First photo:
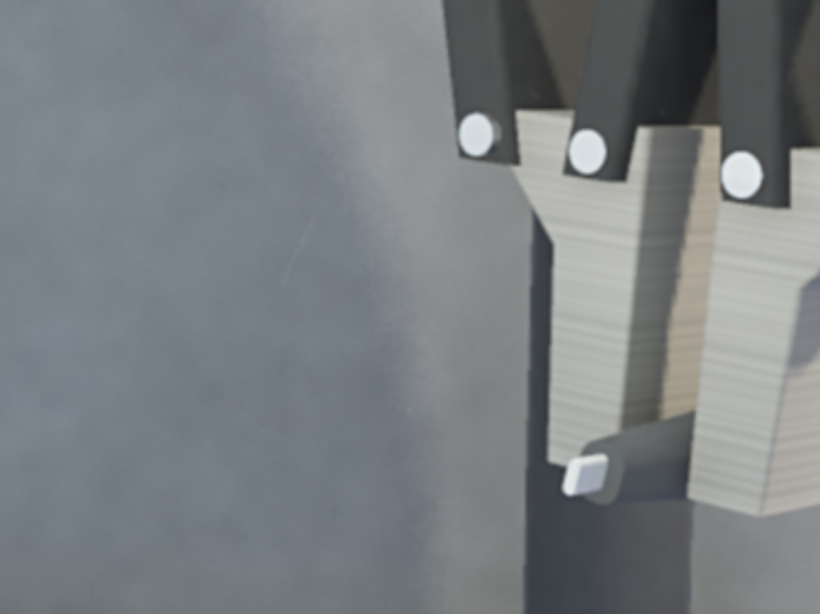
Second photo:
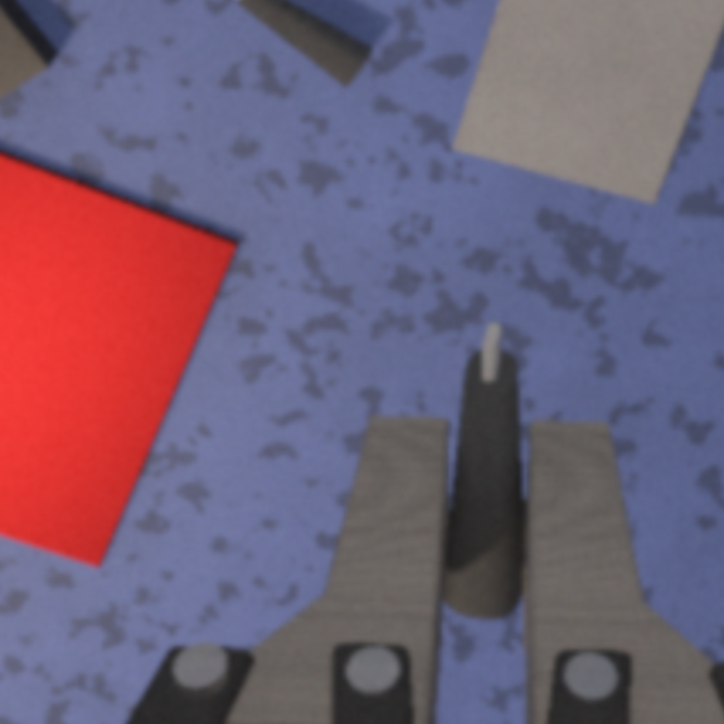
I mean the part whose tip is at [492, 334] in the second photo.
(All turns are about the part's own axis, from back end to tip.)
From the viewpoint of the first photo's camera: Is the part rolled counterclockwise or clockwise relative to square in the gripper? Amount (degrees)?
Clockwise, 10°

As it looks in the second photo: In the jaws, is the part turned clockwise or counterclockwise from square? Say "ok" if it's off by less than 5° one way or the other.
Clockwise
